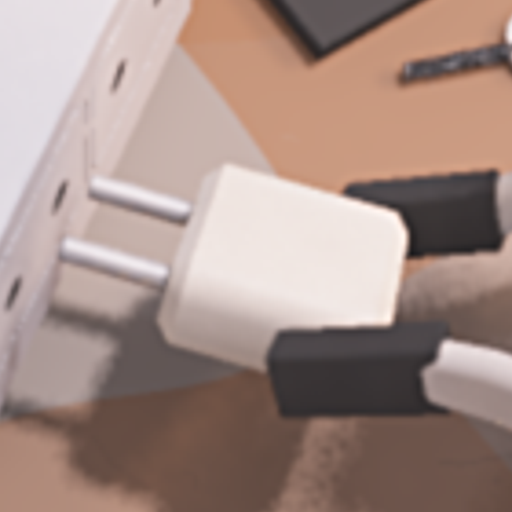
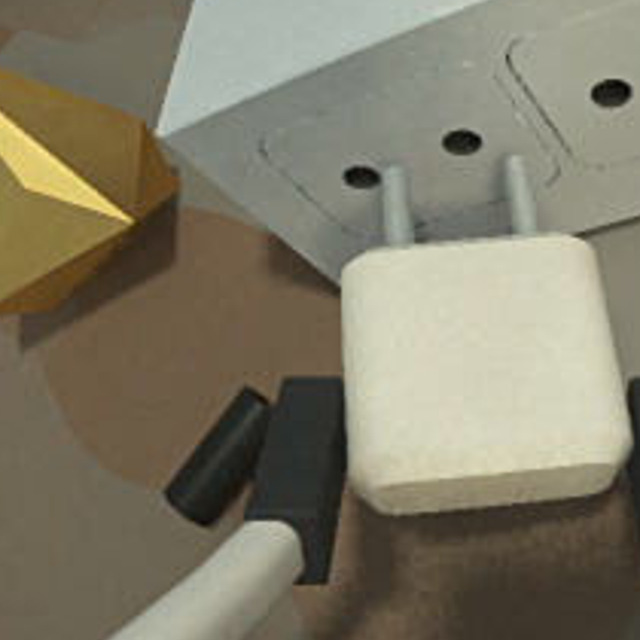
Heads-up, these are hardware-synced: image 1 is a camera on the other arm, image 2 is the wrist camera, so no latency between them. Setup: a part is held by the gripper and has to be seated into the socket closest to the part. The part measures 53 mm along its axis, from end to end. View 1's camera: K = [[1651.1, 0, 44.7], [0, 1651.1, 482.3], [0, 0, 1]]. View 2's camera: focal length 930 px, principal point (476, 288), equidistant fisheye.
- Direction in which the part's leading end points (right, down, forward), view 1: [-0.95, -0.29, 0.08]
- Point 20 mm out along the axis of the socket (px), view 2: (405, 264)
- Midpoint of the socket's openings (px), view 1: (36, 245)
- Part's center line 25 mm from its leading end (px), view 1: (220, 258)
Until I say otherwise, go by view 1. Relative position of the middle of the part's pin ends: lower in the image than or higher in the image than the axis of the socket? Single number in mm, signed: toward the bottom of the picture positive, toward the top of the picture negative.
-7
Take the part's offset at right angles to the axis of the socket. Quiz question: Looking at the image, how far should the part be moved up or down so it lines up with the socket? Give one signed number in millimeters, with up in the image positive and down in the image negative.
-7 mm
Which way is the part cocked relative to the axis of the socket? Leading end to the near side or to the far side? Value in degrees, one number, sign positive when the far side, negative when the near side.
-4.4
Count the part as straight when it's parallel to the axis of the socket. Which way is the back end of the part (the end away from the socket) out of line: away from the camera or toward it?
Away from the camera
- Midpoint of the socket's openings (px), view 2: (410, 160)
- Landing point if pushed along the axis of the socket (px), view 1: (55, 208)
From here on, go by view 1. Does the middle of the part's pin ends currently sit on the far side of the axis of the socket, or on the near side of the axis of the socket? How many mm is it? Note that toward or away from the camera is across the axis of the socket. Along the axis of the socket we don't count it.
4 mm to the far side
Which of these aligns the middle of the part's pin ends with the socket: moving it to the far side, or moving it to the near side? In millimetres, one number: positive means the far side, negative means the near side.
-4
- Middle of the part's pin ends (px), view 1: (75, 216)
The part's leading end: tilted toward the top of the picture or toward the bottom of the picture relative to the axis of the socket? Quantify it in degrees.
4.6° down
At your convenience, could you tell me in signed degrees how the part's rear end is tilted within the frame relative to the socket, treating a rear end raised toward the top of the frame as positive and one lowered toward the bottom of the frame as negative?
+4.6°
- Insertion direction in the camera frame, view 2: [0.00, -0.85, 0.52]
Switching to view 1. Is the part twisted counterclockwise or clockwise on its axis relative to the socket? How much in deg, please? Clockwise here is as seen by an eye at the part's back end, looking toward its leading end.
27.6° clockwise
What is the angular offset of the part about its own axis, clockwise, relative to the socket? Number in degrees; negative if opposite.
27.6
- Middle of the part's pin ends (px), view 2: (454, 166)
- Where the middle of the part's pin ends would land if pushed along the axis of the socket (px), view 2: (455, 148)
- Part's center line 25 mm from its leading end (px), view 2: (471, 301)
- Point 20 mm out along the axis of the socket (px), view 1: (149, 288)
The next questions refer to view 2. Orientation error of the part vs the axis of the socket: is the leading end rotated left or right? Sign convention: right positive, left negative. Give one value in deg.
-6.1
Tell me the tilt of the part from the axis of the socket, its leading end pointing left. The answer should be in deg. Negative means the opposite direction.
6.1
